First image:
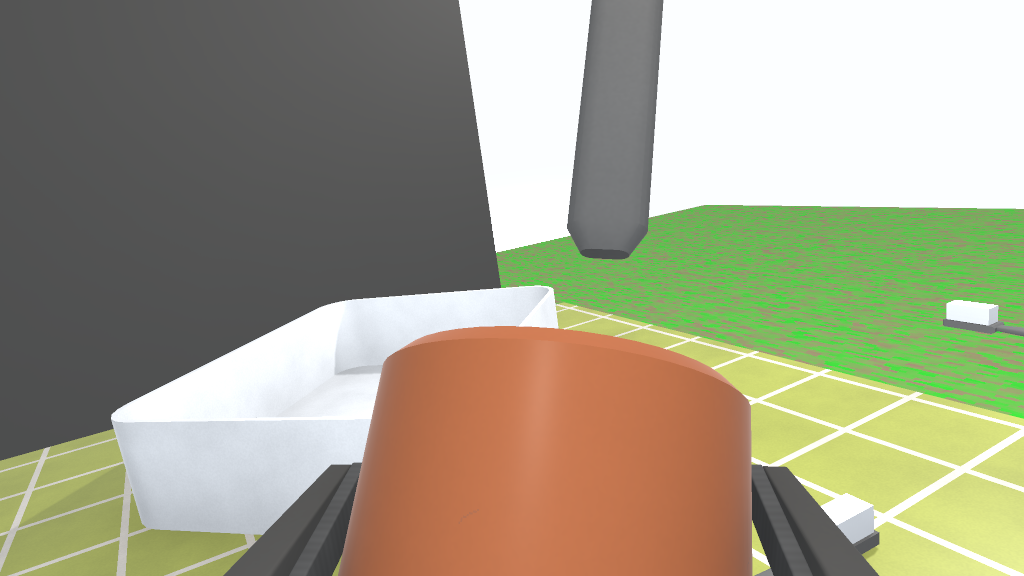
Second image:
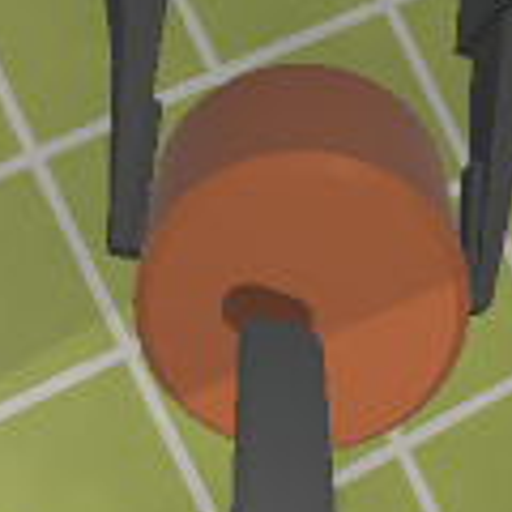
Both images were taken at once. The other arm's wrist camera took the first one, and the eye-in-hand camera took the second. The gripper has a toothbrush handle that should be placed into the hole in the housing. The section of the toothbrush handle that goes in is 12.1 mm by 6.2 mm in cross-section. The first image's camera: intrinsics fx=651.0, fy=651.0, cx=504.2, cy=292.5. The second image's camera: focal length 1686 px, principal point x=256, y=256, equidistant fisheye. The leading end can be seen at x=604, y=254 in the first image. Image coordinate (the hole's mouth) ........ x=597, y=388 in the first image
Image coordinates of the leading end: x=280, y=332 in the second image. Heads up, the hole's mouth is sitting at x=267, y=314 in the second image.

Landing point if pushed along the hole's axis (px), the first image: x=594, y=375
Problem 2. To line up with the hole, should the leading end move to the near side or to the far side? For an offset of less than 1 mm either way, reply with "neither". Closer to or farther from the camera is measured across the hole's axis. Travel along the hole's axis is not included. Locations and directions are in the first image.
Far side
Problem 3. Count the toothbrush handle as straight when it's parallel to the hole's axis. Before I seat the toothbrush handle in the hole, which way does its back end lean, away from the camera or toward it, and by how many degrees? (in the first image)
Toward the camera, by 4.1 degrees.
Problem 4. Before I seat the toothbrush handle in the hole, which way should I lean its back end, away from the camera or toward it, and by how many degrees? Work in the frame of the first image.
Away from the camera, by 4.1 degrees.
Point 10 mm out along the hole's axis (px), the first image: x=602, y=325
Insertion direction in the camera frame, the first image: [-0.13, 0.92, -0.38]
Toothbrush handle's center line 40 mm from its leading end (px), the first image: x=624, y=33
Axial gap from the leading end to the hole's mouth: 18.6 mm
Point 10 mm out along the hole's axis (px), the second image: x=266, y=345
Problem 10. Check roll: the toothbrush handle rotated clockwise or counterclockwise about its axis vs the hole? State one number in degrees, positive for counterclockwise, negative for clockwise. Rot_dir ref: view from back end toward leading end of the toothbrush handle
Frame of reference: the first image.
3.6
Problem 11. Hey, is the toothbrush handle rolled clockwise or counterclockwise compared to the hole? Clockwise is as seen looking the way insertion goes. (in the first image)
Counterclockwise
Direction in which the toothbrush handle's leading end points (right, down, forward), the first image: [-0.13, 0.94, -0.31]
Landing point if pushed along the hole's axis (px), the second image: x=281, y=275
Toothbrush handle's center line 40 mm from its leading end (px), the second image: x=283, y=465
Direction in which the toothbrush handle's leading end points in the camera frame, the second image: [0.01, -0.35, 0.94]
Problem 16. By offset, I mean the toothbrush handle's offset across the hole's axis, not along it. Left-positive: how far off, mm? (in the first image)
0.6 mm
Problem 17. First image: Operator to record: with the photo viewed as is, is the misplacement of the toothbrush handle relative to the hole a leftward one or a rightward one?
Leftward
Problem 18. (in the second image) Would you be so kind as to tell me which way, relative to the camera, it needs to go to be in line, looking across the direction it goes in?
Away from the camera
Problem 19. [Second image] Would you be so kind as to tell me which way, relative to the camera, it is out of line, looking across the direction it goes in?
Toward the camera
